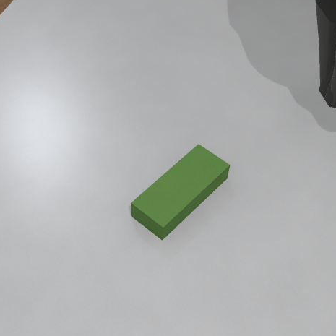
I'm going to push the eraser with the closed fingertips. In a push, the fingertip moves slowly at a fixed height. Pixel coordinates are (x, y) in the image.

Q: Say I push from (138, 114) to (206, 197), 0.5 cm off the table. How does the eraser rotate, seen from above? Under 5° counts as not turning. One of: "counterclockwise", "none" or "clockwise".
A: clockwise
